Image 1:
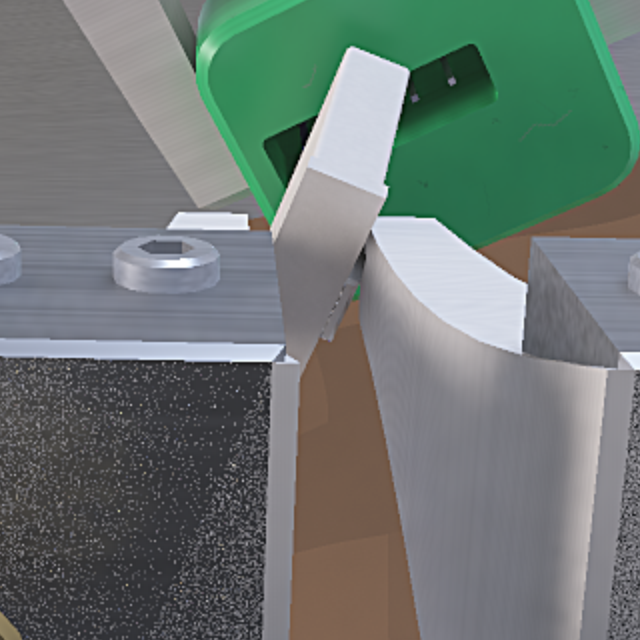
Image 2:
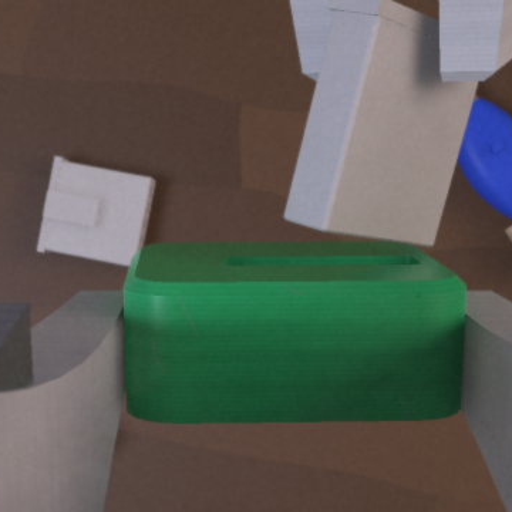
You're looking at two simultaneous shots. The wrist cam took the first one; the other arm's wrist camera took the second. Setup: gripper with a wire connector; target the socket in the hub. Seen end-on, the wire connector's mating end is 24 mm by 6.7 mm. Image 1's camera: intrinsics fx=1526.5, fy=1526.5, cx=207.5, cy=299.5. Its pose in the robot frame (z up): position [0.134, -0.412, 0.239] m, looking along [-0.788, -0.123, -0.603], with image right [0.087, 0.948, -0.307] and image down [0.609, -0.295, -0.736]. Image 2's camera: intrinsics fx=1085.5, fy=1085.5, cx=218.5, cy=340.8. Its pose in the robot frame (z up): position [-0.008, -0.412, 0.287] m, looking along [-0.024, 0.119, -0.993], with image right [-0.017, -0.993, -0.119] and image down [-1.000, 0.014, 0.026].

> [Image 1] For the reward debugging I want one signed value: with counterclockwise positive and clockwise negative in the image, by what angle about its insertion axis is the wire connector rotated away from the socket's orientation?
44°
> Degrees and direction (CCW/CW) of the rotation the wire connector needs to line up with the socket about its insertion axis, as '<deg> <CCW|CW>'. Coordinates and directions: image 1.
44 CW
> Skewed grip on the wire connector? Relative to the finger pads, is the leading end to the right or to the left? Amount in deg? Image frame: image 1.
Right, 11°
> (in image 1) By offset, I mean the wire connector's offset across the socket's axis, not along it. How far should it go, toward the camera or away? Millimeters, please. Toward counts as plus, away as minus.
+1.3 mm
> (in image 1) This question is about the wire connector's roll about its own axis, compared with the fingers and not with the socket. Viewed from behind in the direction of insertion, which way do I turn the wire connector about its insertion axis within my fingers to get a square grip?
Anticlockwise
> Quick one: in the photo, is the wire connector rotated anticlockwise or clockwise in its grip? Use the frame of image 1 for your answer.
It's rotated clockwise in its grip.
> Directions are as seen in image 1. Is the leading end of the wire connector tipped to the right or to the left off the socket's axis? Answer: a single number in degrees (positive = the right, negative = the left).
13
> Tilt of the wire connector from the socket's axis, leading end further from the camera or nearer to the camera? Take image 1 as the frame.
Nearer
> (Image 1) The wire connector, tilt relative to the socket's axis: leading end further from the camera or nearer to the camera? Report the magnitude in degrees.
Nearer, 4°
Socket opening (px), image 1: (379, 120)
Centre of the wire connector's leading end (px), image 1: (337, 153)
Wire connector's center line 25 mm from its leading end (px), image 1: (298, 286)
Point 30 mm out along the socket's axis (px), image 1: (409, 243)
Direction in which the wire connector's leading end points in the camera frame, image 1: [0.21, -0.56, 0.80]
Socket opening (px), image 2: (320, 260)
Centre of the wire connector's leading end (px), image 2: (361, 233)
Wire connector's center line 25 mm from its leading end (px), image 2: (414, 31)
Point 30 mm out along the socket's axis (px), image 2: (325, 11)
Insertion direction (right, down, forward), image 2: [0.00, 0.97, 0.22]
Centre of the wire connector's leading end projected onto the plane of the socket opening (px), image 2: (360, 260)
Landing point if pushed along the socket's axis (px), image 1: (335, 141)
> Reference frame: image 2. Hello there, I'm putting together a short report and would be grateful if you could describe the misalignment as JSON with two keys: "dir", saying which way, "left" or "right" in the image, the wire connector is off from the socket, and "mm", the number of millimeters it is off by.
{"dir": "right", "mm": 5.0}
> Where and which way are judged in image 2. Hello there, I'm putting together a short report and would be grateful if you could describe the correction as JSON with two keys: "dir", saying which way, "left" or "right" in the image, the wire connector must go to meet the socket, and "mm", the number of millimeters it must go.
{"dir": "left", "mm": 5.0}
